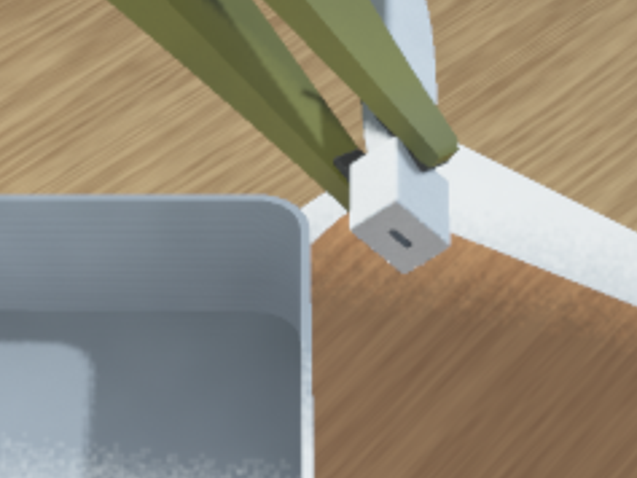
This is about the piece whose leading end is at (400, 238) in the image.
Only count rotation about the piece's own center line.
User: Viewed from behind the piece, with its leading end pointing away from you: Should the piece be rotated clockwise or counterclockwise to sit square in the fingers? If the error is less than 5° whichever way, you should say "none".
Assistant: clockwise
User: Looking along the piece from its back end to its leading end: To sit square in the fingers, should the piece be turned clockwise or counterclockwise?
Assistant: clockwise
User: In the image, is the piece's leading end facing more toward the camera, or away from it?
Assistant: toward
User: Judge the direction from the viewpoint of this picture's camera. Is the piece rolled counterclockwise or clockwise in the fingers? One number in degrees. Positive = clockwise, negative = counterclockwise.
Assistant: 14
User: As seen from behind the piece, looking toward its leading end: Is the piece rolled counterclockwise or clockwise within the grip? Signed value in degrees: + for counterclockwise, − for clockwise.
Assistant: 14
